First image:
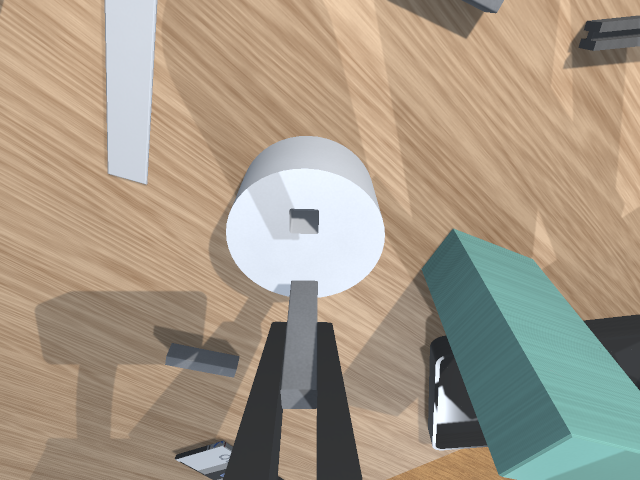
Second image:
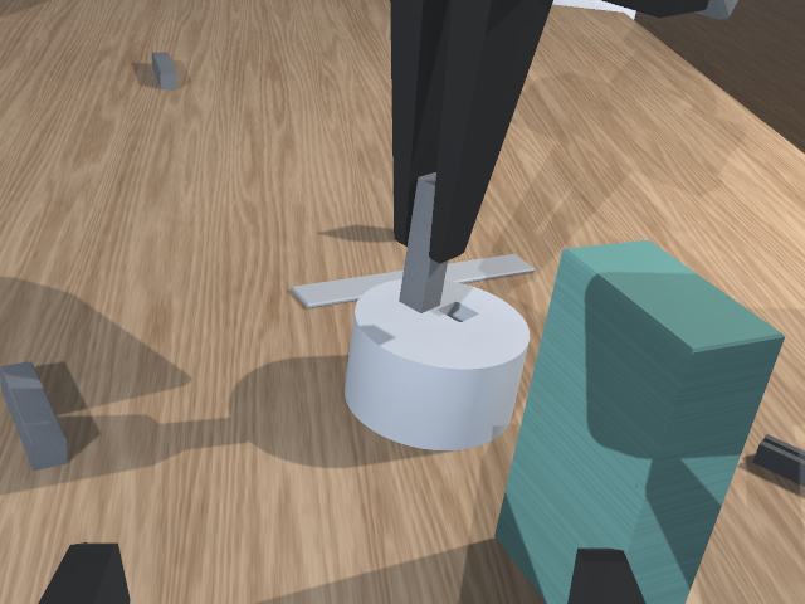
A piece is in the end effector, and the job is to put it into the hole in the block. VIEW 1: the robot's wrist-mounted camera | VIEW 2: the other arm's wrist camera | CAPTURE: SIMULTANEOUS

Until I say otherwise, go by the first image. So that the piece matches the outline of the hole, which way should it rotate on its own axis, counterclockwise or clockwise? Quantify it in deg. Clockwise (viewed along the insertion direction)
Clockwise, 1°
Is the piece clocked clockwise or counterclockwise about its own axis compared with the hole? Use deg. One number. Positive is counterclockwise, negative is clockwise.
1
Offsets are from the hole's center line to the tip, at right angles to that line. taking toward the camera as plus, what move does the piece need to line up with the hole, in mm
+23.2 mm
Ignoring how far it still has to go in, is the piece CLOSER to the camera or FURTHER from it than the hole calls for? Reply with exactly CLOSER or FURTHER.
FURTHER
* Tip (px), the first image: (304, 290)
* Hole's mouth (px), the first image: (304, 221)
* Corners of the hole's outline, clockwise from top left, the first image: (289, 208), (319, 209), (318, 234), (289, 233)
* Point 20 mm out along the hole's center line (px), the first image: (301, 256)
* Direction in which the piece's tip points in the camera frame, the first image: [0.00, -0.58, 0.81]
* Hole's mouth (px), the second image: (458, 311)
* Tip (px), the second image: (419, 302)
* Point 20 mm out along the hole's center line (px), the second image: (467, 259)
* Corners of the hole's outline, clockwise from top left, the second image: (436, 309), (456, 301), (479, 313), (460, 322)
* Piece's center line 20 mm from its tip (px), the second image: (428, 247)
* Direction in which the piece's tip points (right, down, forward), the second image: [-0.13, 0.87, 0.48]
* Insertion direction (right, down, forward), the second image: [-0.13, 0.87, 0.48]
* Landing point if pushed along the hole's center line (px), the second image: (414, 332)
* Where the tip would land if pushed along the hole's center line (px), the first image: (305, 270)
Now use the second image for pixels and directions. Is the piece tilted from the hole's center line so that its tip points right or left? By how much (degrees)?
0°
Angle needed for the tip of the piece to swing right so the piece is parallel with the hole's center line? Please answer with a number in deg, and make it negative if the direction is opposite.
0
